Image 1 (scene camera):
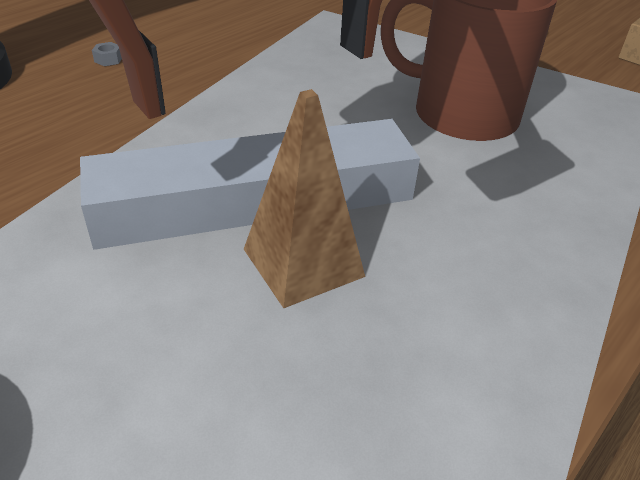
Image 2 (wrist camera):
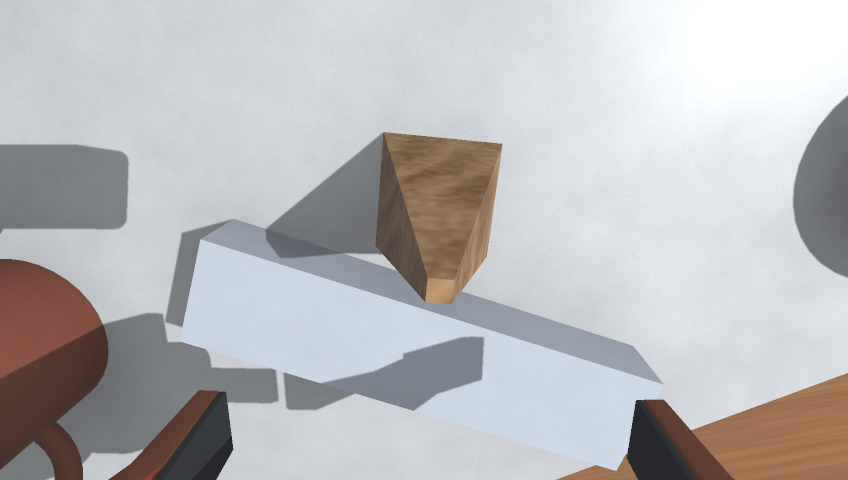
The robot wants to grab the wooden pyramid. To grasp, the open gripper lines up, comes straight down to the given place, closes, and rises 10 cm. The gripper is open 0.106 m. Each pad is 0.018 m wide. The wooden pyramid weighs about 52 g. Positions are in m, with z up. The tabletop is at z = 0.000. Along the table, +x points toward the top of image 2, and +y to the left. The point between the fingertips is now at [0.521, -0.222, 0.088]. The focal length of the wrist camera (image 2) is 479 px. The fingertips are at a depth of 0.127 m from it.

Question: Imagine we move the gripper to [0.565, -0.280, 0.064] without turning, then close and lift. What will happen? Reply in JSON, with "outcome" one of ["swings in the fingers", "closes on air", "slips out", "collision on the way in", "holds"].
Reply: {"outcome": "collision on the way in"}

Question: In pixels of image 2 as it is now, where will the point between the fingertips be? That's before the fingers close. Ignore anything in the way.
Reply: [636, 241]

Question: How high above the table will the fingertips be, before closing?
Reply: 0.064 m

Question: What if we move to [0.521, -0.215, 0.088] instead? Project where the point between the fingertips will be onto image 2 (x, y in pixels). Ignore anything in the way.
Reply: [404, 424]

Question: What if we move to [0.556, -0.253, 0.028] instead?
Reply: [518, 235]
